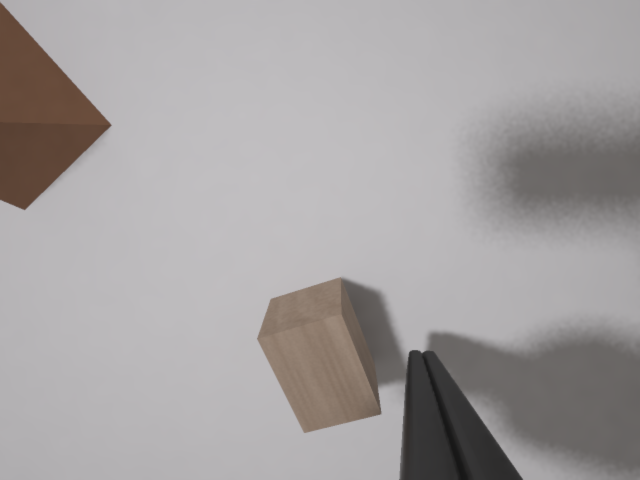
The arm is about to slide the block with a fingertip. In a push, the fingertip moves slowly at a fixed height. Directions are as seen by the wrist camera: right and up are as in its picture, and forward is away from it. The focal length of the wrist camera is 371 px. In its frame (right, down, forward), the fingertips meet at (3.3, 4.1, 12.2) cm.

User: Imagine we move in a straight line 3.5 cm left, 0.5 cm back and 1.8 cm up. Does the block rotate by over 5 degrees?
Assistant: Yes.
